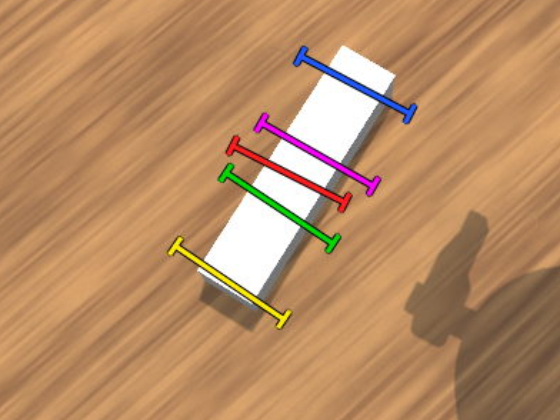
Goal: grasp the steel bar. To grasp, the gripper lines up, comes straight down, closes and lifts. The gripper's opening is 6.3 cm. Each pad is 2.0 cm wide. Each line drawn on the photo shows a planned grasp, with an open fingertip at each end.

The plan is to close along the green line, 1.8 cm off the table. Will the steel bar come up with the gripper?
Yes
